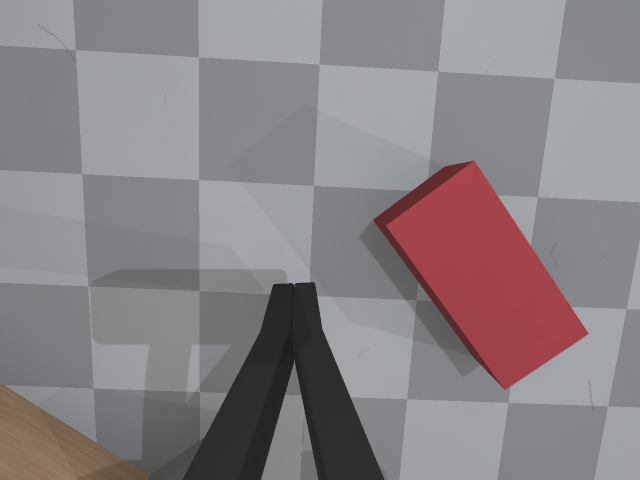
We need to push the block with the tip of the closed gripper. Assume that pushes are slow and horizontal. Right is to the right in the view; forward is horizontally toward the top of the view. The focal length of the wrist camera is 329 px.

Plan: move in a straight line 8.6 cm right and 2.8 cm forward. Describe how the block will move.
It slides, and turns clockwise by about 45° (seen from above).

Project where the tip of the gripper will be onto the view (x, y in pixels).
[500, 234]

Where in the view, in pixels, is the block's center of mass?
[473, 272]

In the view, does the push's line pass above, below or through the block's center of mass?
Above it
